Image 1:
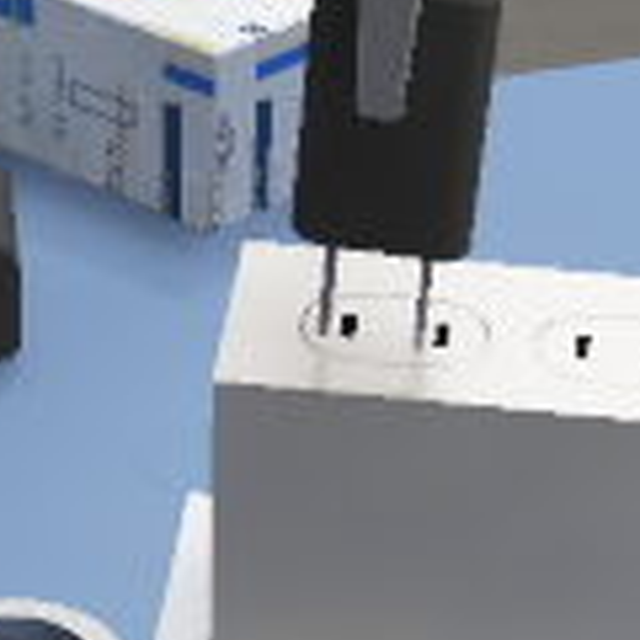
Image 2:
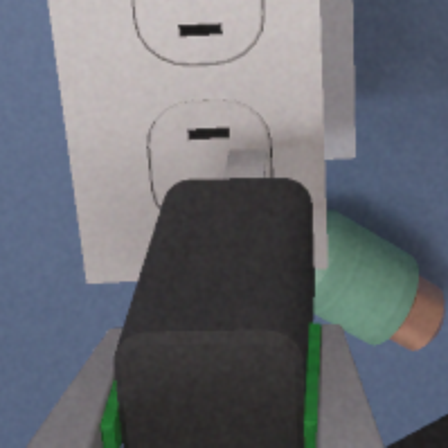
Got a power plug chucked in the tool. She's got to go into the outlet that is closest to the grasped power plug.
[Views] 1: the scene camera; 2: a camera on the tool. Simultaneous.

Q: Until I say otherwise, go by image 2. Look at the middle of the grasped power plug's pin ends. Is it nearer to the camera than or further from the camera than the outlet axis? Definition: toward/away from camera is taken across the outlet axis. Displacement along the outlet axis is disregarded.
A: Further

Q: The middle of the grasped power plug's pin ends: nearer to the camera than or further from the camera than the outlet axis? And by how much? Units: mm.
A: 2.2 mm further

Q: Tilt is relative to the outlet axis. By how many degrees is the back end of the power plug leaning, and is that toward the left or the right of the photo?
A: 4°, toward the left.

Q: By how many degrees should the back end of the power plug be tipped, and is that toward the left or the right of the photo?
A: 4°, toward the right.

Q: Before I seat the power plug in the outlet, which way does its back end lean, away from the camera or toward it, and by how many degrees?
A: Toward the camera, by 3 degrees.

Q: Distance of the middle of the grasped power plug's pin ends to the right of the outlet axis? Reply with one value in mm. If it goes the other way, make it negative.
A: 6.8

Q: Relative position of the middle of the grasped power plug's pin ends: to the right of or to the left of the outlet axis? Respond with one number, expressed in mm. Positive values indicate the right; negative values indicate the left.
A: 6.8

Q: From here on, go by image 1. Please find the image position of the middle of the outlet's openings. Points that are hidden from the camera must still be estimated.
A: (395, 330)

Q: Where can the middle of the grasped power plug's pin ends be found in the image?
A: (371, 335)

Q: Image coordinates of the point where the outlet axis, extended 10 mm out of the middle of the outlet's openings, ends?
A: (399, 260)

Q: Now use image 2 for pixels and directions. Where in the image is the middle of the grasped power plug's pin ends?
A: (250, 185)

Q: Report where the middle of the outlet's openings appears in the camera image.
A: (211, 166)

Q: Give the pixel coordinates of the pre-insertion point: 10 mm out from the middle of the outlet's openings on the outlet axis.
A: (207, 203)

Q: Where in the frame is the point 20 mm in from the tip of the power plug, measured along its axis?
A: (237, 261)

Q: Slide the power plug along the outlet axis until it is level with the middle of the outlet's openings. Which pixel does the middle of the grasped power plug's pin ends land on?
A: (250, 178)

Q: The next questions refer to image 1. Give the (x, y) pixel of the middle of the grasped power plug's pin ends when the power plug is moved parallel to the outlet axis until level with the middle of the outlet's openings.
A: (370, 350)

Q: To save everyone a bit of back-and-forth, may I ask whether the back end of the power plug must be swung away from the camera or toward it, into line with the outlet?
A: Toward

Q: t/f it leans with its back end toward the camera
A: false
